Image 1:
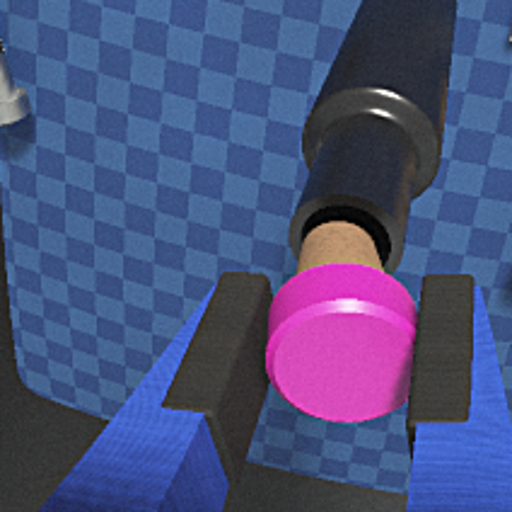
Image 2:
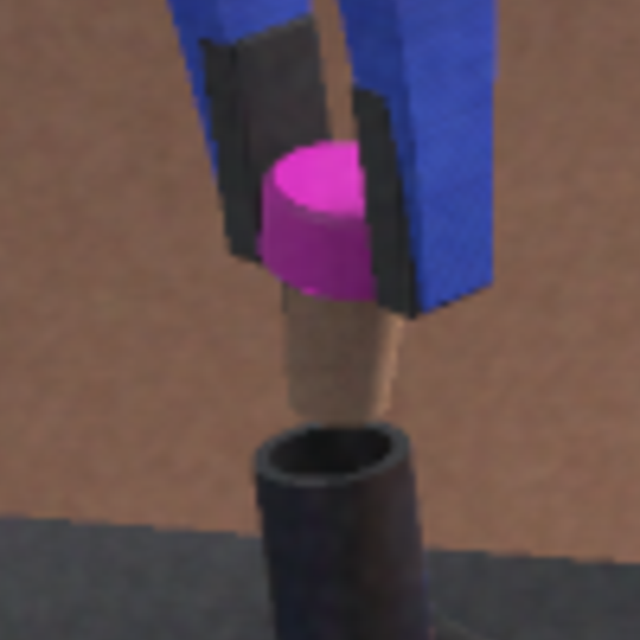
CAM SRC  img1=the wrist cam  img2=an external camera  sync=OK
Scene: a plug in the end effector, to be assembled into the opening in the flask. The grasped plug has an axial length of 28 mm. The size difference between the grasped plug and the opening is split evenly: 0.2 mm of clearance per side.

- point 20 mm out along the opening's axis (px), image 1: (323, 325)
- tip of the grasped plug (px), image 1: (338, 254)
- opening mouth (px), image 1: (345, 243)
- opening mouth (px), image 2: (331, 451)
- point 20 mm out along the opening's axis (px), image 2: (309, 286)
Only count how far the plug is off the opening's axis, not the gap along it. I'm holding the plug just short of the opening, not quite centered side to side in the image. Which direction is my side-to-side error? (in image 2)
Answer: Rightward.
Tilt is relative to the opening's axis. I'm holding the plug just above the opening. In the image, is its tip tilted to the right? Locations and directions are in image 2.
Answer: No
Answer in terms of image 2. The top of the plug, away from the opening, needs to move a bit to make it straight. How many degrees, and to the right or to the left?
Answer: 9.8° to the left
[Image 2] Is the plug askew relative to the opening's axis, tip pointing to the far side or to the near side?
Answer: far side
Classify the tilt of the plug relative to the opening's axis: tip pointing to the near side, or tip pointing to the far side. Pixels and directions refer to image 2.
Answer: far side
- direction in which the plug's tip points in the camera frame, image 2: [-0.10, 0.86, 0.50]
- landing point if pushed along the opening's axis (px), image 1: (344, 234)
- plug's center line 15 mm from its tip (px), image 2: (345, 283)
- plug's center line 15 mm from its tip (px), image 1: (342, 310)
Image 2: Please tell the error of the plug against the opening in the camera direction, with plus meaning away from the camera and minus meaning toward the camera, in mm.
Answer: +1.0 mm
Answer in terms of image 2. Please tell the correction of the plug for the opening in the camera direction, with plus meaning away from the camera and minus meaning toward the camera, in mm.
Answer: -1.0 mm
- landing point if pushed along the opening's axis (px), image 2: (342, 446)
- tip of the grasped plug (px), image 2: (336, 402)
